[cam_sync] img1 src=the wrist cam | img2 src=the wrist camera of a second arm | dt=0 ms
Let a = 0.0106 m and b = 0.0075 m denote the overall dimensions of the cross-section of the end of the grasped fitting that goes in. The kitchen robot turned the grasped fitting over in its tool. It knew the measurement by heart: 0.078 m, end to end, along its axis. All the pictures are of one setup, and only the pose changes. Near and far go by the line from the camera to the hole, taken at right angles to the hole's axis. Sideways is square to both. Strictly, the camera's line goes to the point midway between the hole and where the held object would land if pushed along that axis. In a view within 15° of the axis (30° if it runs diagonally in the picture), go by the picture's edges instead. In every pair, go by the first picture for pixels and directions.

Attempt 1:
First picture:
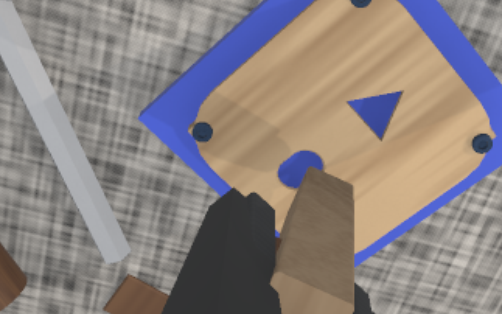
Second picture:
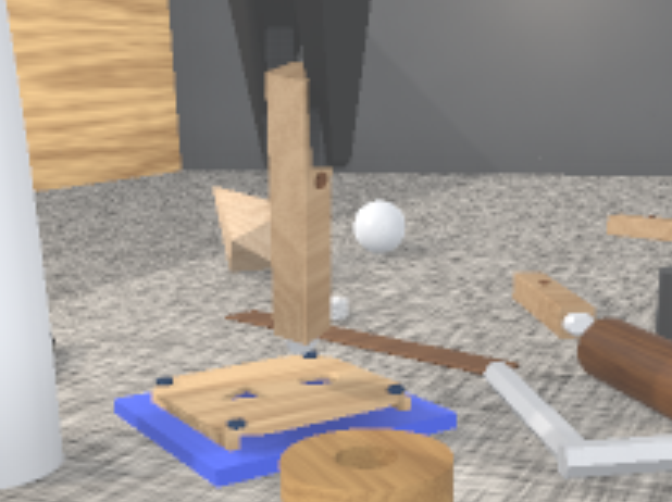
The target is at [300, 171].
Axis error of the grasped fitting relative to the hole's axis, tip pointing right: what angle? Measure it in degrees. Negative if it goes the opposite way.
+4.0
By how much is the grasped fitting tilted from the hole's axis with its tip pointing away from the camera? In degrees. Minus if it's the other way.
+16.3
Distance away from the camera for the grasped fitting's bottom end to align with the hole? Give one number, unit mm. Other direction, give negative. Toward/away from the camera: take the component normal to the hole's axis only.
-2
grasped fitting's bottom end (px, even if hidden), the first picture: [321, 195]

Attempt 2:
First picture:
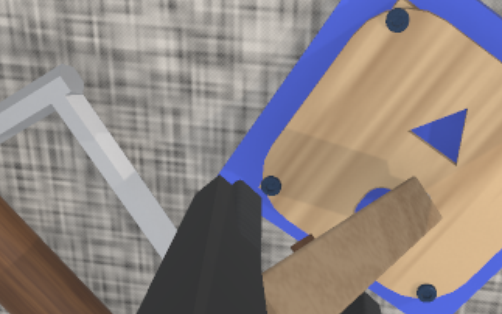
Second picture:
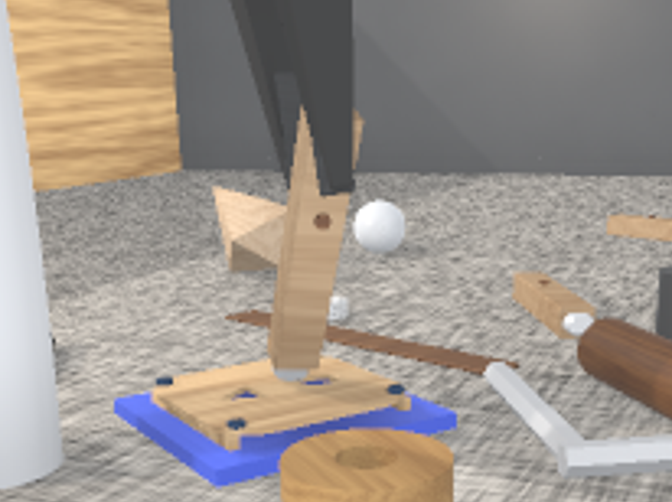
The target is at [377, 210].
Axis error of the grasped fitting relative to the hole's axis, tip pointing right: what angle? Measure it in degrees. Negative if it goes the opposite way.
+17.2
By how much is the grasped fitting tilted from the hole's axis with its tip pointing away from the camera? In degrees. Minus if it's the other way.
+11.4
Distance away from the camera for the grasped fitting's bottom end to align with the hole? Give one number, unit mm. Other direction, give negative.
+3
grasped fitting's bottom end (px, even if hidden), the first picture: [412, 205]

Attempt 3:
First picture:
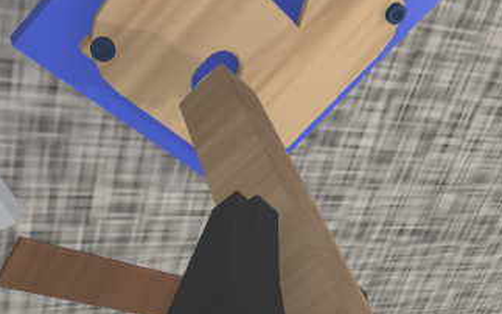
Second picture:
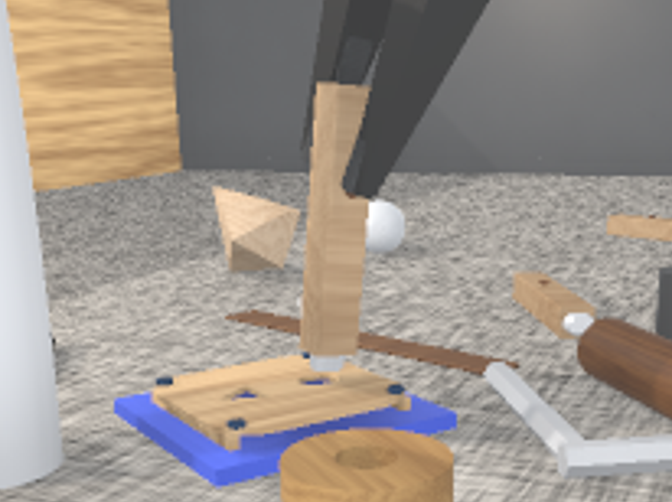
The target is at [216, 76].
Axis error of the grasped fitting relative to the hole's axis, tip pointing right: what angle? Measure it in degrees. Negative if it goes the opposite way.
+6.0
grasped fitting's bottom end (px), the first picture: [212, 87]

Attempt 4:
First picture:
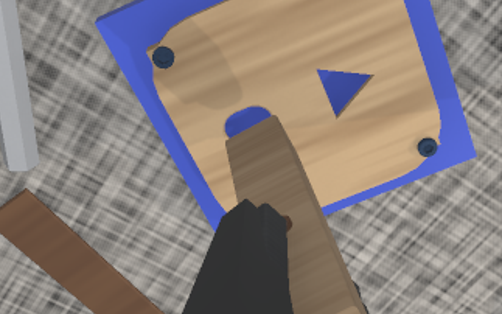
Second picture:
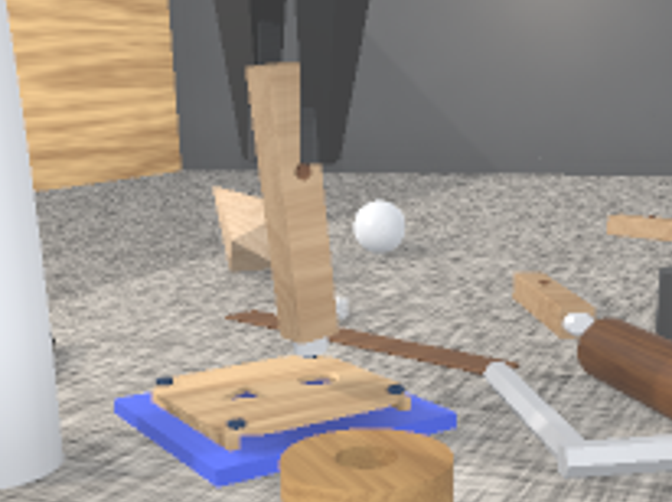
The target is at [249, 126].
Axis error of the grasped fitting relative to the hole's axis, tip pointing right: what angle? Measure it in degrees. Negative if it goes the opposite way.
-4.9
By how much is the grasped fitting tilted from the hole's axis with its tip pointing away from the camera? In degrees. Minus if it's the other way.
+4.0
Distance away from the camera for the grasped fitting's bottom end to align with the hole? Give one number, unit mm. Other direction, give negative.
0
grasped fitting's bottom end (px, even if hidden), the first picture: [258, 139]

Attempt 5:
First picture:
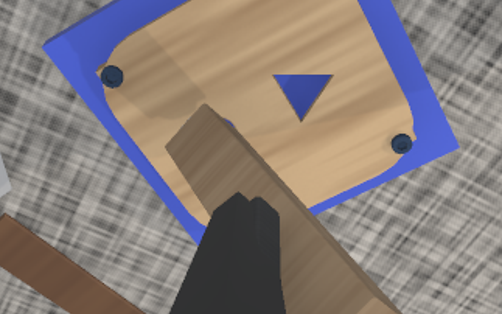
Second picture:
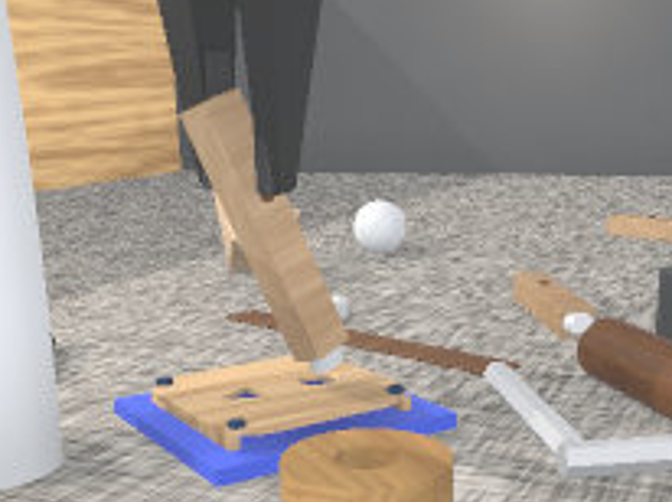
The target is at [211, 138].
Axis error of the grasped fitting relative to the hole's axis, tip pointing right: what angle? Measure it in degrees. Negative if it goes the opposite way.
-20.4
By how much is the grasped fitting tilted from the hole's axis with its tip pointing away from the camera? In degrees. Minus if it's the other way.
+7.6
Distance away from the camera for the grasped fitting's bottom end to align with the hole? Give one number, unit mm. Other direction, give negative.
+4
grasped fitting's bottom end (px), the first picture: [195, 130]
